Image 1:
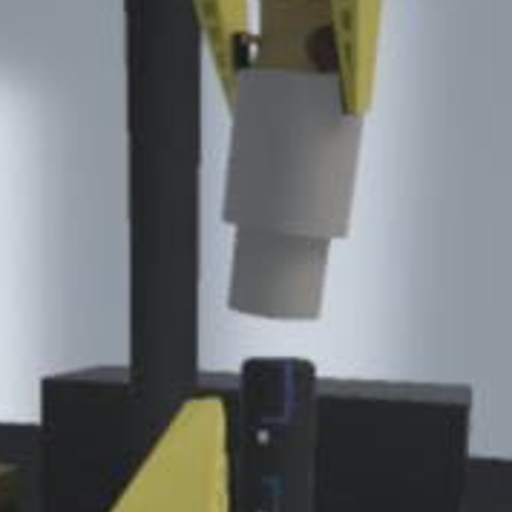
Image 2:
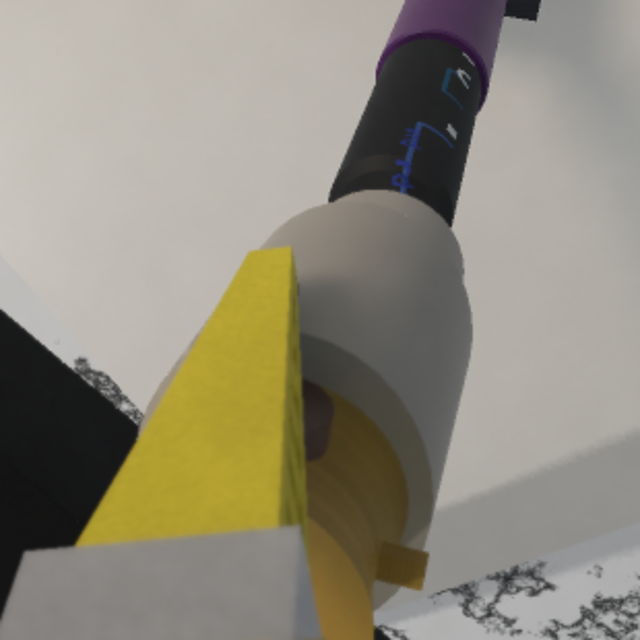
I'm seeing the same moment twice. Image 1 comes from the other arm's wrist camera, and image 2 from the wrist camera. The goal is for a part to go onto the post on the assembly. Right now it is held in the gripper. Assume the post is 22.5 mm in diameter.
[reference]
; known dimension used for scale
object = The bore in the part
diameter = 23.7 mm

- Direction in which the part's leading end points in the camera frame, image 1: [-0.13, 0.96, 0.25]
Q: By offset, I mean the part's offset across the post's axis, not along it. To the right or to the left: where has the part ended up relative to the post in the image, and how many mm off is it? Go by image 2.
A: To the right, 2 mm
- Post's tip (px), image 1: (278, 358)
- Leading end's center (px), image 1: (273, 311)
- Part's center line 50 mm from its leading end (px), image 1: (295, 134)
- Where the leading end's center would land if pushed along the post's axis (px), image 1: (272, 358)
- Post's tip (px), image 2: (388, 216)
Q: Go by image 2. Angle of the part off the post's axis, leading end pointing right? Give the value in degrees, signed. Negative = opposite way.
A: +3
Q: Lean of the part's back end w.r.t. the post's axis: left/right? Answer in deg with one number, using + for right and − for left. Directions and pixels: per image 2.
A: -3
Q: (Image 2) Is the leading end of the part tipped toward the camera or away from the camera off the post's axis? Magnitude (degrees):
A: Away, 8°
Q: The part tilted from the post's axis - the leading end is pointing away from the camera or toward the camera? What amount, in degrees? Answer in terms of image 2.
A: Away, 8°
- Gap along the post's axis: 14 mm
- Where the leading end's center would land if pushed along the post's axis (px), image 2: (395, 224)
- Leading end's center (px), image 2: (382, 266)
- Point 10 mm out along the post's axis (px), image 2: (379, 246)
